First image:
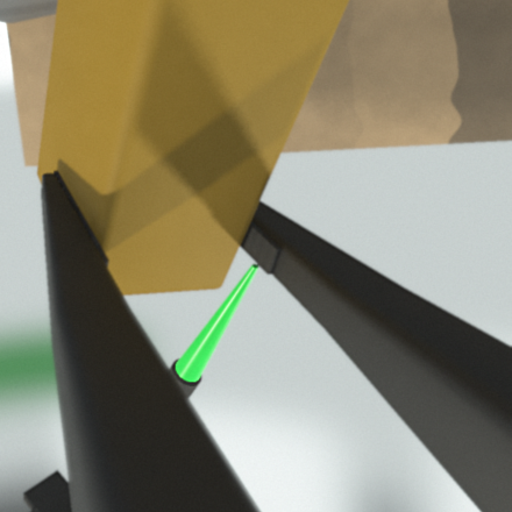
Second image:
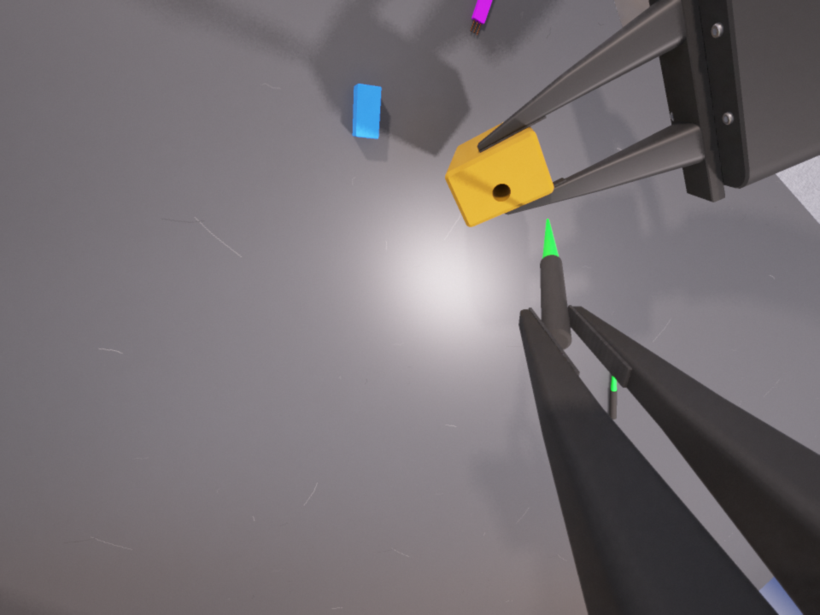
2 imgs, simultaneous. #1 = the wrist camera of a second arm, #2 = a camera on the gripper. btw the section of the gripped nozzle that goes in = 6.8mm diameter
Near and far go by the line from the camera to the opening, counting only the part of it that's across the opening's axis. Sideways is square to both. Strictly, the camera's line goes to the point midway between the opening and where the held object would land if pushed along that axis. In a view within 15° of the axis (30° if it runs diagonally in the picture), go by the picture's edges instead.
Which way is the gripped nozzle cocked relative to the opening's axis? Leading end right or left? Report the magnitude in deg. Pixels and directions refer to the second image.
6° right

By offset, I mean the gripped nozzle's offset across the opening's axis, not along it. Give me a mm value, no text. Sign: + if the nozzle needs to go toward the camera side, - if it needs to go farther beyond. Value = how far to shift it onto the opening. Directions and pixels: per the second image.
20.9

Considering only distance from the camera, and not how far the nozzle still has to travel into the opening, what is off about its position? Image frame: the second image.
It is too far from the camera

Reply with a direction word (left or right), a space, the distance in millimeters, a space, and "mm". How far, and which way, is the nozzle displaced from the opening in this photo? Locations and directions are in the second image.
right 17.5 mm

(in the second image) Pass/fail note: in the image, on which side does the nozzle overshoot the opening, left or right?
Right

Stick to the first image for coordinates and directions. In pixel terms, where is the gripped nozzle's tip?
(255, 265)

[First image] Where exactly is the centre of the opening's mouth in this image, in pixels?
(134, 224)

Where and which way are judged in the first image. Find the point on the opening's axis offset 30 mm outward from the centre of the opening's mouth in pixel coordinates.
(112, 304)

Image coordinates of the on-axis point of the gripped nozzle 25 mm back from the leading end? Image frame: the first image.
(216, 326)

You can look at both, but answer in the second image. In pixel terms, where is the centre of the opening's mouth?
(501, 192)

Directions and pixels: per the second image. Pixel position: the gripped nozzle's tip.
(547, 220)

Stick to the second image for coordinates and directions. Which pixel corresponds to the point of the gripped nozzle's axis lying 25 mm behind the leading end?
(549, 239)

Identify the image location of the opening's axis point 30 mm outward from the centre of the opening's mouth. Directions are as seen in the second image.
(503, 211)

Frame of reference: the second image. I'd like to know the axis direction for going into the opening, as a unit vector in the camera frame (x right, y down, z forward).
[0.17, -0.53, 0.83]

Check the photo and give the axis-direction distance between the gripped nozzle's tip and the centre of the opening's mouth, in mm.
0.3

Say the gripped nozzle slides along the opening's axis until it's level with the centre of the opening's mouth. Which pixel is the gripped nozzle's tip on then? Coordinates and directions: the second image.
(547, 219)

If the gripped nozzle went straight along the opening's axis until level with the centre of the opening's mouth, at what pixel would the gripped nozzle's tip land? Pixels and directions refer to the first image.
(255, 265)

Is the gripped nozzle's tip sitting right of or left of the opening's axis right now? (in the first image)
right
